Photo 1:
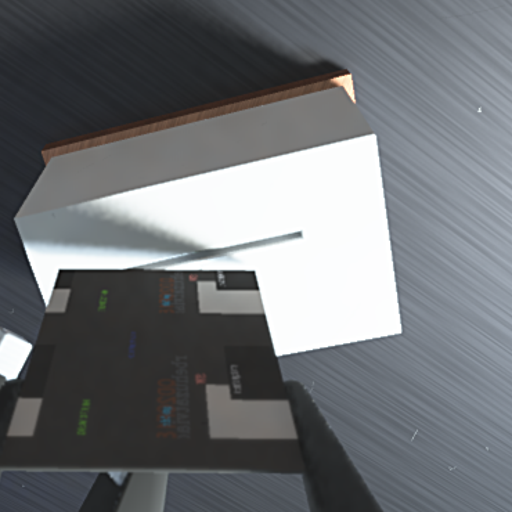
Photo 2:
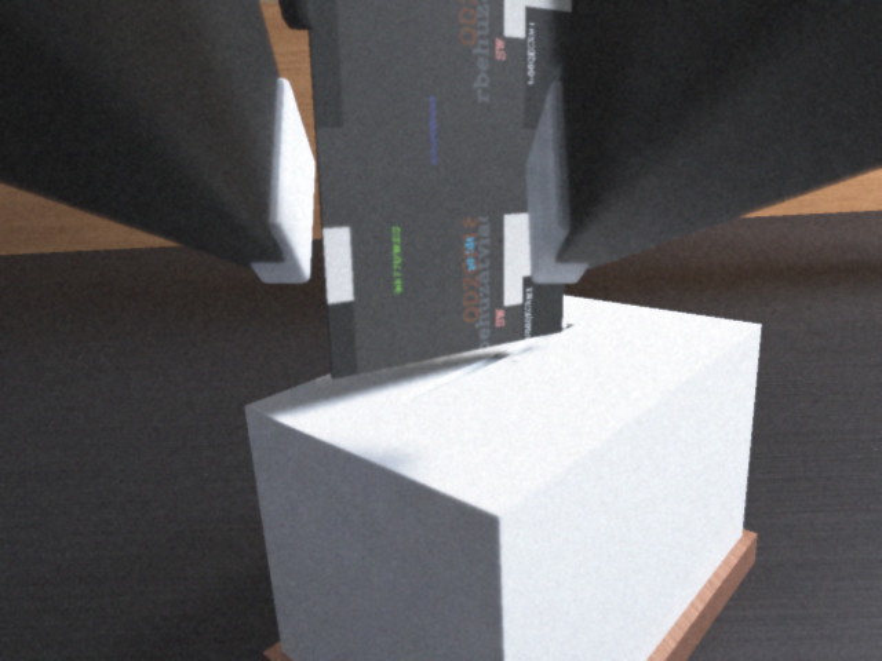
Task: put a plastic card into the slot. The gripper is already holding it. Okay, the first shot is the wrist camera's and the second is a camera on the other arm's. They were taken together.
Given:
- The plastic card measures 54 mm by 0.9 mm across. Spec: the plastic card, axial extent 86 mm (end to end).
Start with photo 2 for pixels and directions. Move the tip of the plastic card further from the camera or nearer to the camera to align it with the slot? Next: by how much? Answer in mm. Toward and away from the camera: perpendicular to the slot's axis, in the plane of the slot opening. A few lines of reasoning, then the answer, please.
Photo 2: leading end at [458, 353], slot at [499, 356]
Photo 1: leading end at [156, 270], slot at [201, 255]
Let g be the gap along the axis, d the offset away from photo 2's camera, and s the offset to the right in photo 2
s ≈ -8.3 mm
In photo 2 it looks 0.8 mm out along the axis: 0.94 g + 0.34 d + 0.01 s = 0.8
In photo 1 it looks 4.4 mm out along the axis: 0.41 g - 0.75 d + 0.52 s = 4.4
Solving: g = 4.3 mm, d = -9.3 mm
Final answer: further, 9.3 mm
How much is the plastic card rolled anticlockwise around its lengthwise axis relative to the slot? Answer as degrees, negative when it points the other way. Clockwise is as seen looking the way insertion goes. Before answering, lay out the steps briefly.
Across its leading end, its midline runs from [339, 377] to [556, 333]
Matched to the slot, that would run from [359, 386] to [533, 327]
So it's rolled about 15° clockwise
Final answer: -15
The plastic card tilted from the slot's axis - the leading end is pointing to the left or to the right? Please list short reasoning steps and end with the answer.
Leading end at [458, 353]
50 mm back along its center line: [454, 84]
If it were straight, that would be at [445, 83]
The difference has a component of 8.6 px to the right
At about 5.67 px/mm, that's 8.6 / 5.67 = 1.5 mm
Its rear end leans asin(1.5 / 50) = 2° that way, so its leading end points to the left
Final answer: left
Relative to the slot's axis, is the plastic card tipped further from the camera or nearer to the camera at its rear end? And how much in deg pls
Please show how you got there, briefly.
If it were straight, the plastic card would be seen about 71° from end-on
It's seen about 74° from end-on
Its rear end leans 74 - 71 = 3° further from the camera, so its leading end points nearer to the camera
Final answer: further, 3°
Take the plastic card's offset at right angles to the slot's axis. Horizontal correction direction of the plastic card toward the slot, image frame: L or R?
R
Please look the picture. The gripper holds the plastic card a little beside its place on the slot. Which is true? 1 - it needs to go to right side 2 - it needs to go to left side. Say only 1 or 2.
1
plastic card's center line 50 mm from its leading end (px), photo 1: [154, 364]
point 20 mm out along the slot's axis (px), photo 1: [200, 288]
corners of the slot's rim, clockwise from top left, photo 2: [405, 396], [565, 323], [572, 325], [413, 399]
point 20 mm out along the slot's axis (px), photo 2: [497, 263]
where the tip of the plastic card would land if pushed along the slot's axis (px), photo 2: [459, 373]
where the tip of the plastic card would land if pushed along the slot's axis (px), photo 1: [157, 263]
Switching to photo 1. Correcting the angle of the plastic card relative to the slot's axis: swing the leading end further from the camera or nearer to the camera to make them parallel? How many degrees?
nearer, 2°
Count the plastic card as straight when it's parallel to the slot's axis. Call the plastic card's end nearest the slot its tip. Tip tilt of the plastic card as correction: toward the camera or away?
As correction, the tip should be tilted 2° toward the camera.
